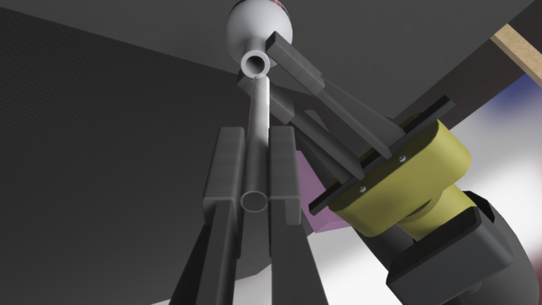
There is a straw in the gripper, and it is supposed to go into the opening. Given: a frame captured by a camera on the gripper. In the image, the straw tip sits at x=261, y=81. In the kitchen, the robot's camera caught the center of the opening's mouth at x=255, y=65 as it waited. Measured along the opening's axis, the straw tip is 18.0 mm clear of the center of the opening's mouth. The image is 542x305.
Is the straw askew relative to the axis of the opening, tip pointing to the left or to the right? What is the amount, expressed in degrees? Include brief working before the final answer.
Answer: Tip at x=261, y=81
50 mm back along its center line: x=258, y=126
If it were straight, that would be at x=258, y=126
The difference has a component of 0.0 px to the left
At about 2.36 px/mm, that's 0.0 / 2.36 = 0.0 mm
Its rear end leans asin(0.0 / 50) = 0° that way
Answer: 0 deg
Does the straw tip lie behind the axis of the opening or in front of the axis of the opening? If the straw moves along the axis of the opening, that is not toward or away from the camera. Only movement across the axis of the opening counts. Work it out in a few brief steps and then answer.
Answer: Tip at x=261, y=81, opening at x=255, y=65
Gap along the axis ≈ 18.0 mm
Pushed straight in, it lands at x=261, y=70
Its miss has a component of 4.3 px away from the viewer
Scale that way ≈ 1.67 px/mm
Offset = 4.3 / 1.67 = 2.6 mm
Answer: behind
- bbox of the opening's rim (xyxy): [245, 55, 264, 74]
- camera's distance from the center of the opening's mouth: 21.9 cm
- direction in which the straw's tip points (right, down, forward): [0.00, -0.54, 0.84]
